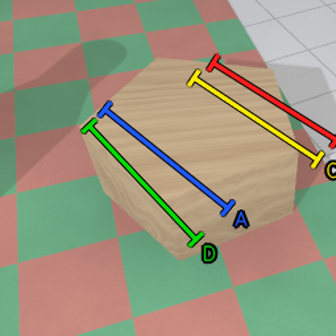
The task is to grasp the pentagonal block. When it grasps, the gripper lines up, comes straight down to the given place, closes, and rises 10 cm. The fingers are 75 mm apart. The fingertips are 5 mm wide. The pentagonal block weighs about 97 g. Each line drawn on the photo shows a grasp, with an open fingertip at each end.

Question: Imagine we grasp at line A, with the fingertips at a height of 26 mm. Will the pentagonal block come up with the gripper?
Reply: Yes.
